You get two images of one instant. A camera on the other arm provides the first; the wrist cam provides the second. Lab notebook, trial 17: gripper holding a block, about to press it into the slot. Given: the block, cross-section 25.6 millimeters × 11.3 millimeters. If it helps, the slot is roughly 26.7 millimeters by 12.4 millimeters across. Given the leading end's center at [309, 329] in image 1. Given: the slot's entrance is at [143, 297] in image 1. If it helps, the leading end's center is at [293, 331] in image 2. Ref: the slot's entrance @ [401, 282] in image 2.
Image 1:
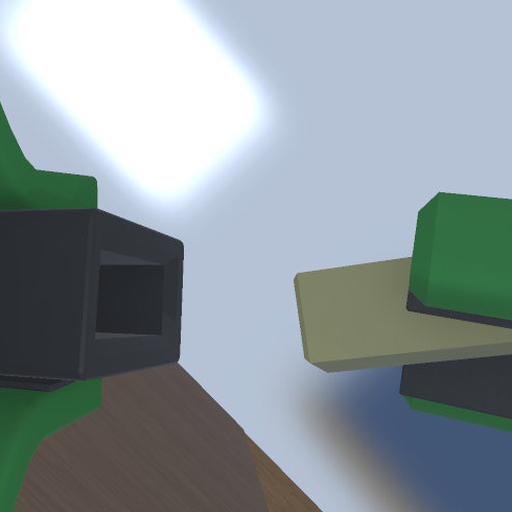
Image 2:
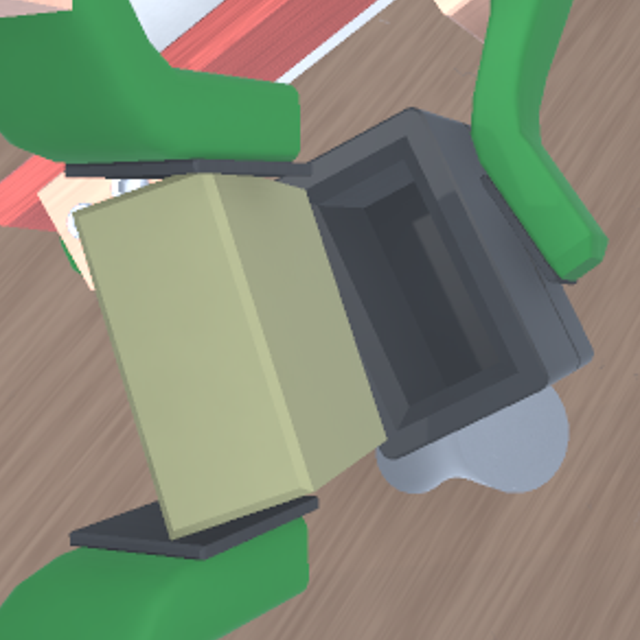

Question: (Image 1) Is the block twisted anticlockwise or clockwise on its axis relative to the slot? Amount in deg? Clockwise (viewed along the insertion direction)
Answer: 7° clockwise
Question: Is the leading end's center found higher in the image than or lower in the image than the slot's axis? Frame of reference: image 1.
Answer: lower
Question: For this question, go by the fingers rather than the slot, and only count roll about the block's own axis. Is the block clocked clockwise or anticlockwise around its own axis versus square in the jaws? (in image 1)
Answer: anticlockwise
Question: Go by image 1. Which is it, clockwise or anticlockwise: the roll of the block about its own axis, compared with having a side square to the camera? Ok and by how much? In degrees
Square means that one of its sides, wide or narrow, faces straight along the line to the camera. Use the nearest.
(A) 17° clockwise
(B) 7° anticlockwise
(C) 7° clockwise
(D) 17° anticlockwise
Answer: C
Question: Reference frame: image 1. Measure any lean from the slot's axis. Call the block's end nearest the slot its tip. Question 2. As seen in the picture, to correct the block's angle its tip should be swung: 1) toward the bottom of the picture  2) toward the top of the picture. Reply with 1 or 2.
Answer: 2
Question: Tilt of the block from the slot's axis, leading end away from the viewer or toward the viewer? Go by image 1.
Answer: toward
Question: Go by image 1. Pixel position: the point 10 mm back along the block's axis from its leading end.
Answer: [380, 320]
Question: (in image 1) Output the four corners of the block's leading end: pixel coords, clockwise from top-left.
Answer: [293, 279], [313, 307], [322, 368], [304, 358]
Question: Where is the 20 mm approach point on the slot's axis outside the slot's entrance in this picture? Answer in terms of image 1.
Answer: [270, 300]
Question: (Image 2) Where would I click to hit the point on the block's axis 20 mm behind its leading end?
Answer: [230, 342]
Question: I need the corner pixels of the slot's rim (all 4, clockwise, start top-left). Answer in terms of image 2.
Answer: [311, 205], [398, 158], [495, 363], [403, 408]
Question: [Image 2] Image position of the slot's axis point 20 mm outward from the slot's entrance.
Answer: [338, 290]
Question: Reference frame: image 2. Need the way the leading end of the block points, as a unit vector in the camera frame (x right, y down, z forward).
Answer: [0.10, 0.09, 0.99]
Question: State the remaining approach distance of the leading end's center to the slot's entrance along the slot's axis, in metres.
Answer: 0.0254 m
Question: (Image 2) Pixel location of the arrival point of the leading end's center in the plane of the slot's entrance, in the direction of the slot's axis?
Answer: [380, 315]
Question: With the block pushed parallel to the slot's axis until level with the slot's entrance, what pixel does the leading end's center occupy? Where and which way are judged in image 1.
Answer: [148, 322]
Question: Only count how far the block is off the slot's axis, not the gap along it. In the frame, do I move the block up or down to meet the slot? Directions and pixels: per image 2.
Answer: up
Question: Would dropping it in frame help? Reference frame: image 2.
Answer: No
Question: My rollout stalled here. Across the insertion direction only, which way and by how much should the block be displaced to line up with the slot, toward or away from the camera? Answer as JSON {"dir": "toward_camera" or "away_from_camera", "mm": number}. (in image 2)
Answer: {"dir": "toward_camera", "mm": 3.1}
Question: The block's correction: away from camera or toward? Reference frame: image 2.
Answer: Toward the camera.
